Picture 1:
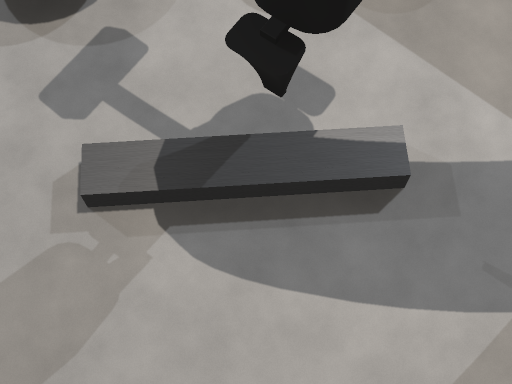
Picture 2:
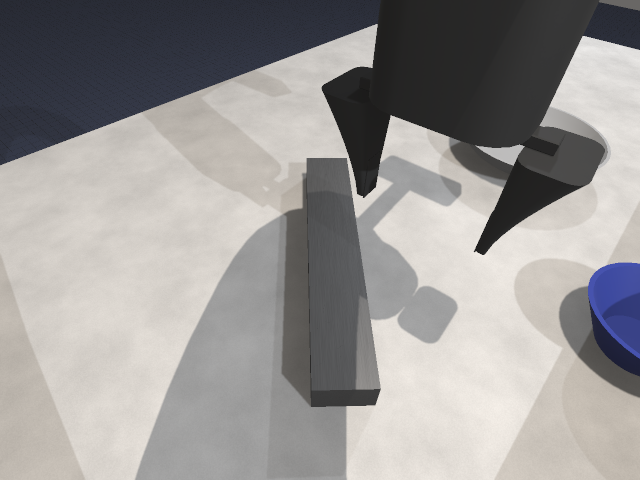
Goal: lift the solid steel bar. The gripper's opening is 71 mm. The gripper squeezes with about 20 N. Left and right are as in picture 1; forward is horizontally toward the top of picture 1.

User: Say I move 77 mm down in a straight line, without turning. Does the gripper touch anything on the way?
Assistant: Yes.
